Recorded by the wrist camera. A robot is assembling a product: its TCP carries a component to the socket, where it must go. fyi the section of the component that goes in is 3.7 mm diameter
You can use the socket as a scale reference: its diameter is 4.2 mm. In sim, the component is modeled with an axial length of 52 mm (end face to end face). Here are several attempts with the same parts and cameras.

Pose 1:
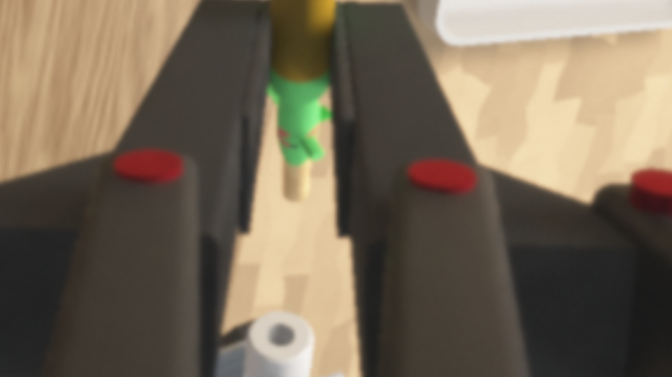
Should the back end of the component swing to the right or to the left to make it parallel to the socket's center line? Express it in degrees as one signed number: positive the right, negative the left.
2
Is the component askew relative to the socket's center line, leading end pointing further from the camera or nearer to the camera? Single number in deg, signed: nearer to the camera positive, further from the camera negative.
-15

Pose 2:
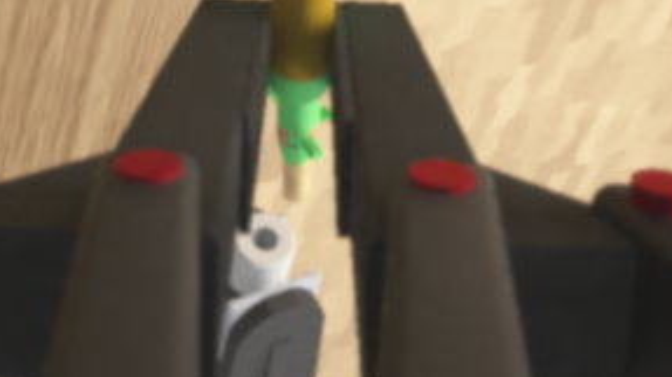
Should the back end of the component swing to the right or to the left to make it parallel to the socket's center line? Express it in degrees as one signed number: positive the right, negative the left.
9
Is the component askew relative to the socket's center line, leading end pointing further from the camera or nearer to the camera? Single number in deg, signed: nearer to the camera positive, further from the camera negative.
-3

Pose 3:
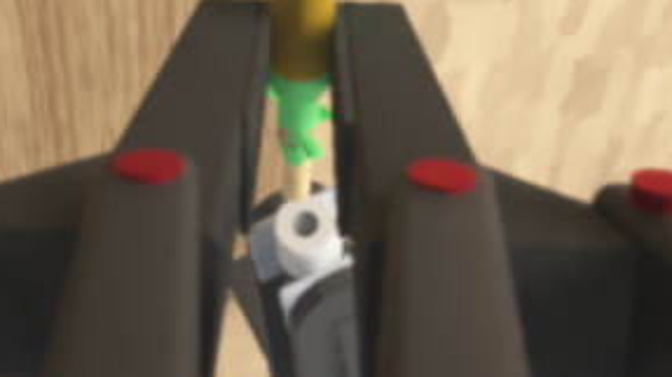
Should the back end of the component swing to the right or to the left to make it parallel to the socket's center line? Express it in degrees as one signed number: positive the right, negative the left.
-6
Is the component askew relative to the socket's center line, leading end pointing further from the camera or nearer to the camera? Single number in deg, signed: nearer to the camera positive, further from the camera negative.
7
